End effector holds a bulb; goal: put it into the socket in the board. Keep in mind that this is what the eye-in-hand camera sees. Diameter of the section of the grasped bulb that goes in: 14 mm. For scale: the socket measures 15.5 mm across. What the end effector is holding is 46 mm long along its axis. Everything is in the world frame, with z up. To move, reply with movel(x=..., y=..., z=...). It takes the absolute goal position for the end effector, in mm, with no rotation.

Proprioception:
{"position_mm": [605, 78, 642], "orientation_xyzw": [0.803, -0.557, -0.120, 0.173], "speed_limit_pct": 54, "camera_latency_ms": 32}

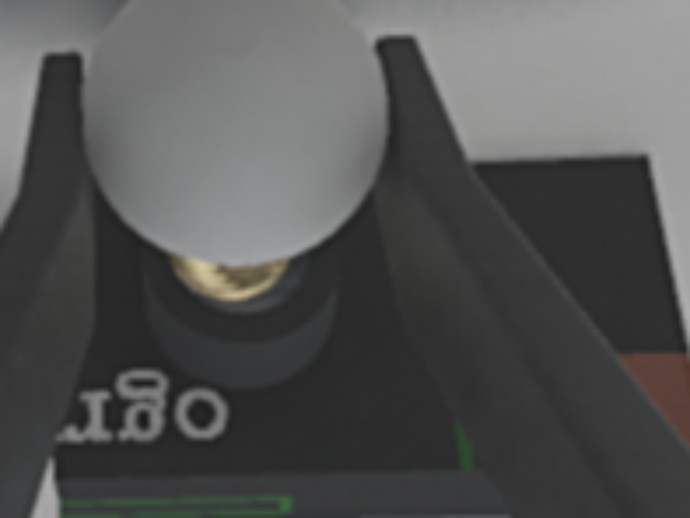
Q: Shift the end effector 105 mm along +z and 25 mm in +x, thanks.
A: movel(x=630, y=78, z=747)
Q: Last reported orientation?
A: [0.803, -0.557, -0.120, 0.173]
